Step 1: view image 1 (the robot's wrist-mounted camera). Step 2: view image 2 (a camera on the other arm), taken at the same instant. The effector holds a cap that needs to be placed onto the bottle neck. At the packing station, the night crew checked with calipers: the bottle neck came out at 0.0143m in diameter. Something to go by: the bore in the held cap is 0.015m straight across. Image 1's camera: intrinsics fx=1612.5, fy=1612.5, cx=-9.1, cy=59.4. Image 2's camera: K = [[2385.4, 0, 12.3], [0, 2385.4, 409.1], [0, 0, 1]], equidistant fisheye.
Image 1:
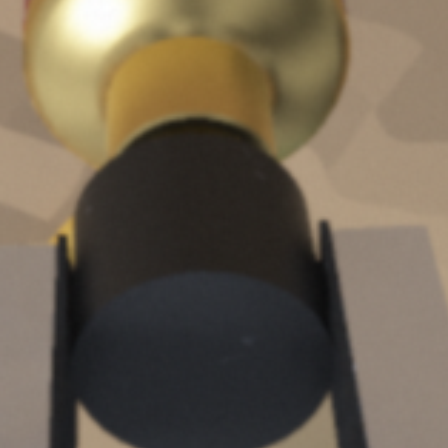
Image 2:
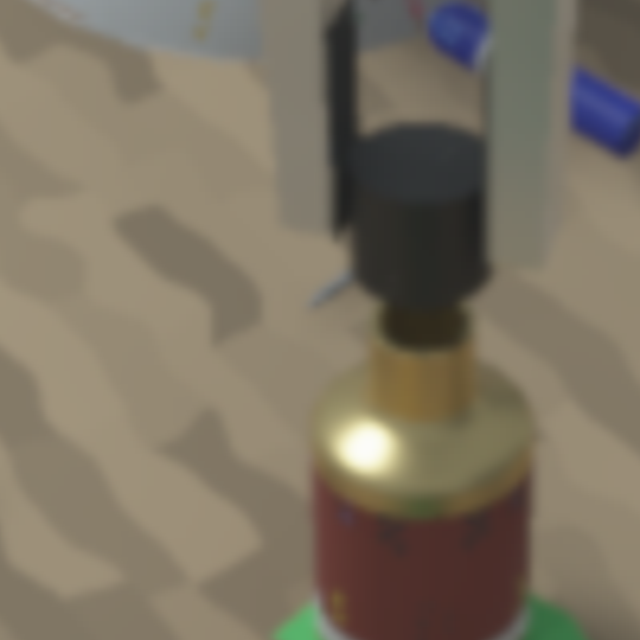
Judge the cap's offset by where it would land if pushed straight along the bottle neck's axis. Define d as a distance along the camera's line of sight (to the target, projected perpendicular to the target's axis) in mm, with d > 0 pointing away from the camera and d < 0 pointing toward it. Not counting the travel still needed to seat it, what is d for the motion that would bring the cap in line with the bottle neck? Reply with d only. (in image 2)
-2
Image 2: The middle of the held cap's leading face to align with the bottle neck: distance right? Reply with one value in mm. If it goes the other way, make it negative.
0
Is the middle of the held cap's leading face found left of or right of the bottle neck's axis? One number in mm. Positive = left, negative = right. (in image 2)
0
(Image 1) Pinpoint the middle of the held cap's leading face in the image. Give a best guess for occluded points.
(189, 225)
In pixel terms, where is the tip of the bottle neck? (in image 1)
(193, 181)
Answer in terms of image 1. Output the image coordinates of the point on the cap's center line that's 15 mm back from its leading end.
(201, 359)
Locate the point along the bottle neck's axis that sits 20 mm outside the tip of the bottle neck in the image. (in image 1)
(205, 357)
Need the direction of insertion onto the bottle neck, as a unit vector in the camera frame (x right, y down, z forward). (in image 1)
[0.06, -0.58, 0.81]
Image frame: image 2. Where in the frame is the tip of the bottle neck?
(422, 320)
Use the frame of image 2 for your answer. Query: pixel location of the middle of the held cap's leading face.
(421, 267)
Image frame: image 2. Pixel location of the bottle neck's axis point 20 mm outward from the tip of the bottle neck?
(421, 191)
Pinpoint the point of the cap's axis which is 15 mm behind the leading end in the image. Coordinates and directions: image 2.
(422, 167)
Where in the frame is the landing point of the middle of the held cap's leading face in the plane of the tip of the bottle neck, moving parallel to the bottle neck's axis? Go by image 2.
(421, 312)
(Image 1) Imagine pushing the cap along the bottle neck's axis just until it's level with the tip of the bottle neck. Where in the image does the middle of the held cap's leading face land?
(186, 168)
